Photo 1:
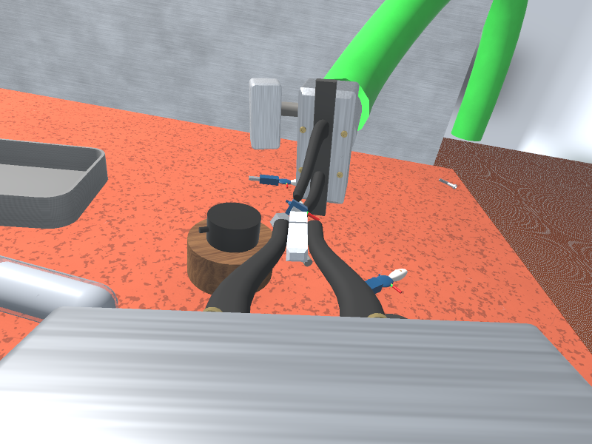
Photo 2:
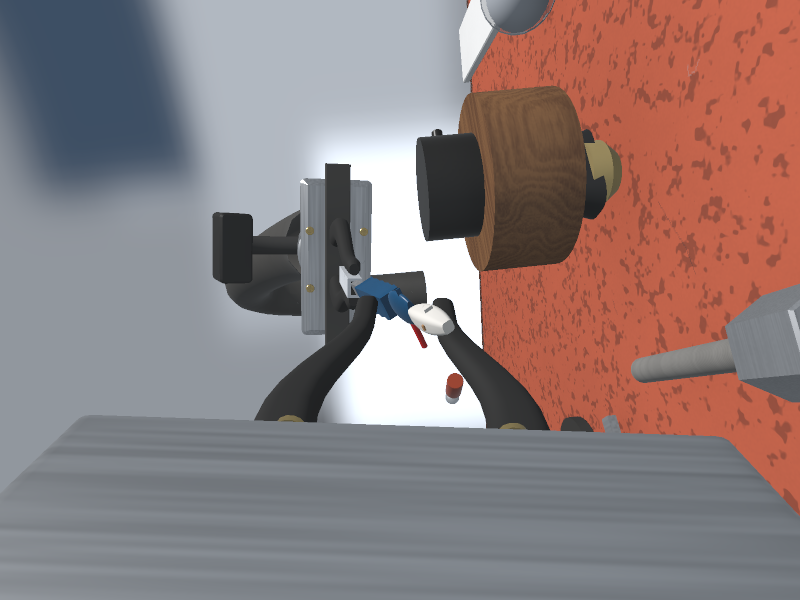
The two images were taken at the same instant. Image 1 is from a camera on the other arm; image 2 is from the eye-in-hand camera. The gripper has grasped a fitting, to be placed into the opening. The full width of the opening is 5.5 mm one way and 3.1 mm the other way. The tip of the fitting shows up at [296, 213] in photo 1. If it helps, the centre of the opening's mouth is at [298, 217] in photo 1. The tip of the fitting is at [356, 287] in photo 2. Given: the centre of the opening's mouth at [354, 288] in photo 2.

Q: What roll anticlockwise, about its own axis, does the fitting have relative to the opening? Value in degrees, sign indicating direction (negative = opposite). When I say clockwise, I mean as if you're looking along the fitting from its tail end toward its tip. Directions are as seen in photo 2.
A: 29
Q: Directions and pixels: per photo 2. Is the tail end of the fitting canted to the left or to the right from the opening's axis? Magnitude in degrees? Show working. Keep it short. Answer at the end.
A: Tip at [356, 287]
50 mm back along its center line: [419, 314]
If it were straight, that would be at [375, 316]
The difference has a component of 44.8 px to the right
At about 3.29 px/mm, that's 44.8 / 3.29 = 13.6 mm
Its tail end leans asin(13.6 / 50) = 16° that way, so its tip points to the left
=> Right, 16°
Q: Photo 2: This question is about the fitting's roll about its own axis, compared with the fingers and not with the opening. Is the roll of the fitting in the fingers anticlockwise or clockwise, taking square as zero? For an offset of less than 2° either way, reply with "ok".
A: Anticlockwise
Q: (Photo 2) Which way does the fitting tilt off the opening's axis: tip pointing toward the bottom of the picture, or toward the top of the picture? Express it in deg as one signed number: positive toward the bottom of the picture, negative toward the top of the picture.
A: -1
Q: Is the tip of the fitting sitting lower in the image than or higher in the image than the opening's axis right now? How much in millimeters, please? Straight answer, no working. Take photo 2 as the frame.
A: Higher, 1.2 mm
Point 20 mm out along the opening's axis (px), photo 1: [299, 203]
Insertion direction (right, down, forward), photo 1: [-0.02, 0.38, -0.93]
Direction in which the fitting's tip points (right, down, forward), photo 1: [-0.02, 0.11, -0.99]
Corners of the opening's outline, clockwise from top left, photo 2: [350, 281], [358, 281], [358, 294], [350, 294]
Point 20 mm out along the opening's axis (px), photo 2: [360, 297]
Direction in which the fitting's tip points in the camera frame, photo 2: [-0.46, -0.19, 0.87]
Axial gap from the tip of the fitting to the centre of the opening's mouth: 5.1 mm
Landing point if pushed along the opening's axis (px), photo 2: [354, 285]
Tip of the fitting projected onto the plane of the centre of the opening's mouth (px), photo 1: [295, 217]
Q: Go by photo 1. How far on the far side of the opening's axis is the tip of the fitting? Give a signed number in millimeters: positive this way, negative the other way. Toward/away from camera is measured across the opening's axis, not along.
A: 0.0
